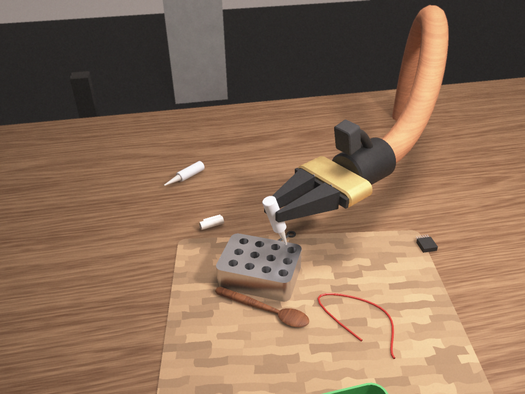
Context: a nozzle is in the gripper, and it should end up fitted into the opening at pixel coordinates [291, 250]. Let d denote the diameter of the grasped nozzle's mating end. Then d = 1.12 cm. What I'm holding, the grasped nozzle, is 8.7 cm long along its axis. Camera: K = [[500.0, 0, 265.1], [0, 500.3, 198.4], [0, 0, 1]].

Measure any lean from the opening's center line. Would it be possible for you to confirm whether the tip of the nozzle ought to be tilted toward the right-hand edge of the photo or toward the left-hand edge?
It ought to be tilted toward the left-hand edge.
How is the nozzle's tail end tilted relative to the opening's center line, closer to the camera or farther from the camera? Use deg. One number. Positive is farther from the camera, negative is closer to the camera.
-7
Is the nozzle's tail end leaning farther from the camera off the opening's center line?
no
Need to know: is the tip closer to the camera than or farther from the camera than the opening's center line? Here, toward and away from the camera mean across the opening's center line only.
farther
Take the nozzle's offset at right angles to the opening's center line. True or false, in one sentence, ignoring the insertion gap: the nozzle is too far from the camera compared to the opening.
True, it is too far from the camera.
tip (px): [286, 244]
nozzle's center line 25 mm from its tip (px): [281, 232]
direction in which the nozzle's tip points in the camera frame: [0.29, 0.71, 0.64]
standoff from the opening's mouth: 0.0017 m
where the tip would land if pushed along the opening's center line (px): [286, 245]
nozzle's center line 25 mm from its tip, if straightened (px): [286, 230]
